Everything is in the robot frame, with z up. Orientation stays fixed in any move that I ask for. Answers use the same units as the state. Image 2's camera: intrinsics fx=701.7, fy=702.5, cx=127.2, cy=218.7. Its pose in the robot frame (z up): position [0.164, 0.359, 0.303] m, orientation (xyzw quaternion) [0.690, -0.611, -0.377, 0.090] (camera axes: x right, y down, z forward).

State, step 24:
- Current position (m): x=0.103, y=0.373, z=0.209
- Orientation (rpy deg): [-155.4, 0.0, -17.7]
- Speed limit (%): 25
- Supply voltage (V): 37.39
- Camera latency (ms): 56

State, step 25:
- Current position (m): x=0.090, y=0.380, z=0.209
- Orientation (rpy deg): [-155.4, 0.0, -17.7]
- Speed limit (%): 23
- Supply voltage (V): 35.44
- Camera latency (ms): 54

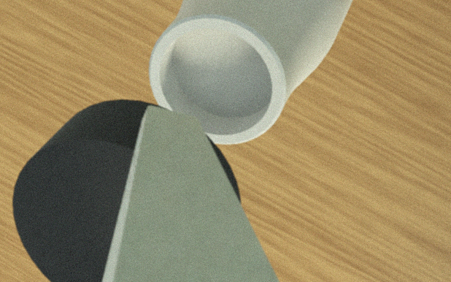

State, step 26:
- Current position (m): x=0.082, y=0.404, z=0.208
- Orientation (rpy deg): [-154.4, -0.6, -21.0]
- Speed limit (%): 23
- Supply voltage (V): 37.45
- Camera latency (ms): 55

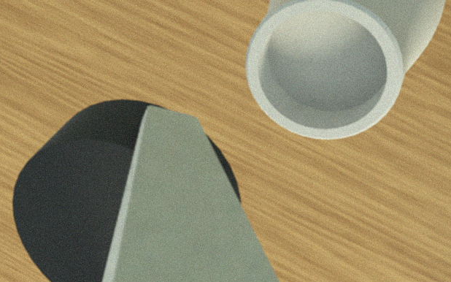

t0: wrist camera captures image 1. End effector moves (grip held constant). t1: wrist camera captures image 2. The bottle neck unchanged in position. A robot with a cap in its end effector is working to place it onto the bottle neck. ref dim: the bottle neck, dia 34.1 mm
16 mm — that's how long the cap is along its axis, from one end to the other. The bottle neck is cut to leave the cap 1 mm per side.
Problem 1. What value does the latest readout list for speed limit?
23%

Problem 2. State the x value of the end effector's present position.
0.082

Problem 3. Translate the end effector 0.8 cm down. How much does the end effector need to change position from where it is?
x=0.000, y=0.000, z=-0.008

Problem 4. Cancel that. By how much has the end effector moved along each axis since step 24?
x=-0.021, y=0.031, z=-0.001
